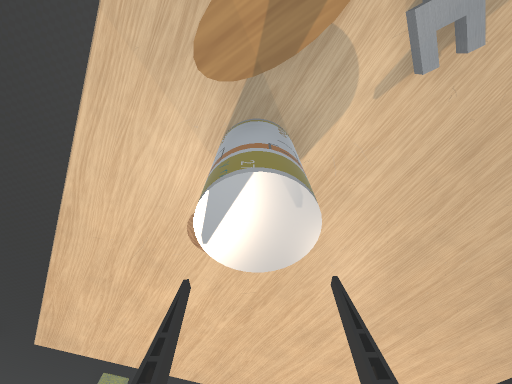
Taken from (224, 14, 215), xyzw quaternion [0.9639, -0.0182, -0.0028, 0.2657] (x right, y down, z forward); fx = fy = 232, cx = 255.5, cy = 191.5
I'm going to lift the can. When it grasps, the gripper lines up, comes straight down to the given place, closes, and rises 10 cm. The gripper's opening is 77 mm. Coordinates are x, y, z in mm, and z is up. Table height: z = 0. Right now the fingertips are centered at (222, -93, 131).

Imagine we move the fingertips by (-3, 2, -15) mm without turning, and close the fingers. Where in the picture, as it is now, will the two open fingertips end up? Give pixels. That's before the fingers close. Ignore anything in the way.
(189, 259) and (318, 257)

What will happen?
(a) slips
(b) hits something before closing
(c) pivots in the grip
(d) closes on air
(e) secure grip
d
